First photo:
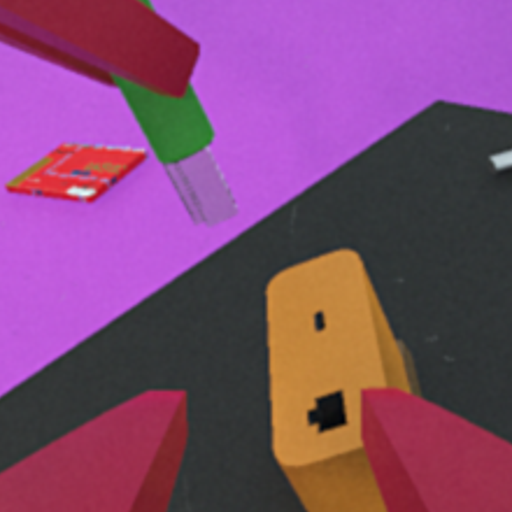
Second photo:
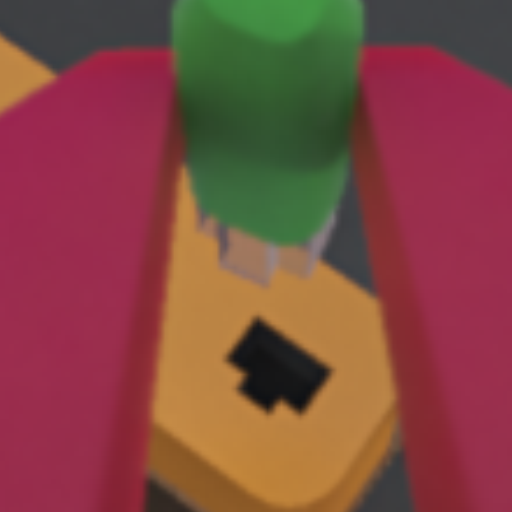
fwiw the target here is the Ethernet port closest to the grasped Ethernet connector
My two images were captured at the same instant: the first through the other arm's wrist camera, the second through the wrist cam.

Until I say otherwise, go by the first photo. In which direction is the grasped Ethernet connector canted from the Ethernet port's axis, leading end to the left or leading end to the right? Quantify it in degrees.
0 degrees
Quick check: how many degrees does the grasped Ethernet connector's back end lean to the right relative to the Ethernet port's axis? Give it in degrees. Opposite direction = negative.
0
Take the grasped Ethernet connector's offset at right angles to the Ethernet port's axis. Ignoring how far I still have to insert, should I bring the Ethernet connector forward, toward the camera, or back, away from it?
I should bring it forward.
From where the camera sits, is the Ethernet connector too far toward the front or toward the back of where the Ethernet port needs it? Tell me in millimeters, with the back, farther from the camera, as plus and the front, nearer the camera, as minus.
+1.1 mm
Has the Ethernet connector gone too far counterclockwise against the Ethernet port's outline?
Yes
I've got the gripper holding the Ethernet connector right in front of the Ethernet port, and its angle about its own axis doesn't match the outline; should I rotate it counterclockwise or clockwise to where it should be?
Rotate it 11° clockwise.
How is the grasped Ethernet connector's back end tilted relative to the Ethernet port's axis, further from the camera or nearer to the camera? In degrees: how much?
0 degrees
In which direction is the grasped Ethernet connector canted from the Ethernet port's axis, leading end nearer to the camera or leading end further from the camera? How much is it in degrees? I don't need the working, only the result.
0 degrees
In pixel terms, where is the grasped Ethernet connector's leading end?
(219, 209)
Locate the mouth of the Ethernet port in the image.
(330, 411)
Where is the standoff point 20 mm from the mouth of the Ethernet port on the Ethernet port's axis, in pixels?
(298, 349)
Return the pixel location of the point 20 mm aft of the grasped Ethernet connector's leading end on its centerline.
(174, 121)
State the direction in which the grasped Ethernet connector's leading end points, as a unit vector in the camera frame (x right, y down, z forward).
[0.38, 0.75, 0.54]
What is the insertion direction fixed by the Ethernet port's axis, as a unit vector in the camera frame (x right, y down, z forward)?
[0.38, 0.75, 0.54]
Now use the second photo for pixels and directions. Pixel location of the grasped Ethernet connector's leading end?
(267, 227)
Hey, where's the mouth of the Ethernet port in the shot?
(278, 365)
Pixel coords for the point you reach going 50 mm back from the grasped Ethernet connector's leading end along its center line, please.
(267, 20)
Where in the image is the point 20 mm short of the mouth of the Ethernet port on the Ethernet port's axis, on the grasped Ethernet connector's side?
(279, 323)
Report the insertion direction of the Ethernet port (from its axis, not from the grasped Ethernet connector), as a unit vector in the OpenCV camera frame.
[-0.01, 0.48, 0.88]
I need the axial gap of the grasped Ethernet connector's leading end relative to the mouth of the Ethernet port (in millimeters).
58.2 mm
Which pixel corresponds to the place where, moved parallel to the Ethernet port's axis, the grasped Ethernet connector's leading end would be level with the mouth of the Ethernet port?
(266, 371)
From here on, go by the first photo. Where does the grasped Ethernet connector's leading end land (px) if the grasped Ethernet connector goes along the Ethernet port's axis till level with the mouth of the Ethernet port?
(324, 410)
